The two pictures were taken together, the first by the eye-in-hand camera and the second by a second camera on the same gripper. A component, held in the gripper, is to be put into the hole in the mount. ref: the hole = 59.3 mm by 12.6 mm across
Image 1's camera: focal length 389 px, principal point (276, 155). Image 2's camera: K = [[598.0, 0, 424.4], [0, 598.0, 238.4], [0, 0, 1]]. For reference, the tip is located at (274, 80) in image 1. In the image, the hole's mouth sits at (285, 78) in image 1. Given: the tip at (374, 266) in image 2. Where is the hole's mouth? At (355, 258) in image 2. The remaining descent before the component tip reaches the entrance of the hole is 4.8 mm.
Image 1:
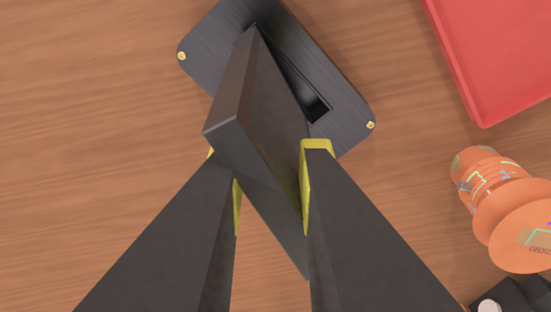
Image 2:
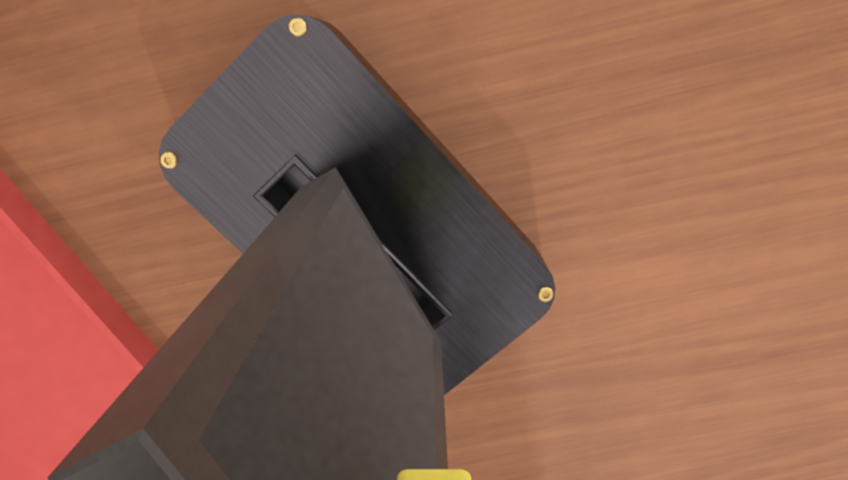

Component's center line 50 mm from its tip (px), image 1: (274, 118)
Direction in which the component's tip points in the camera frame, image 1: [-0.01, -0.48, 0.88]
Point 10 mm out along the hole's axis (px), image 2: (351, 270)
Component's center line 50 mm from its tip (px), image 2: (354, 358)
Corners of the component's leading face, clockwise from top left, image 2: (305, 186), (335, 169), (438, 340), (410, 354)
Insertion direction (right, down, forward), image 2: [0.00, -0.31, 0.95]
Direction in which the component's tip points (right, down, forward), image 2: [0.00, -0.31, 0.95]
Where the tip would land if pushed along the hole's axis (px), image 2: (376, 260)
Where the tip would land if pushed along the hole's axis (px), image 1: (274, 77)
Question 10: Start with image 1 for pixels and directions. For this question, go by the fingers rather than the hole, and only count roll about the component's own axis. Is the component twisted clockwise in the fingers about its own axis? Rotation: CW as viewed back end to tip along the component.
No
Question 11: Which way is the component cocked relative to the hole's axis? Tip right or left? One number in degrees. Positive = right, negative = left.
0
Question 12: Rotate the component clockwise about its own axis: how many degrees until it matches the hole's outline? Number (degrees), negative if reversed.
-14
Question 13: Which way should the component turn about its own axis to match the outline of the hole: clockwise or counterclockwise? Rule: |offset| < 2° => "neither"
Counterclockwise
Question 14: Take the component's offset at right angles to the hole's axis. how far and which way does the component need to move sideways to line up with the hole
6 mm right
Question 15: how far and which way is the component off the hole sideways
6 mm left
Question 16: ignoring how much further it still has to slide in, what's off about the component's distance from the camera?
it's too close
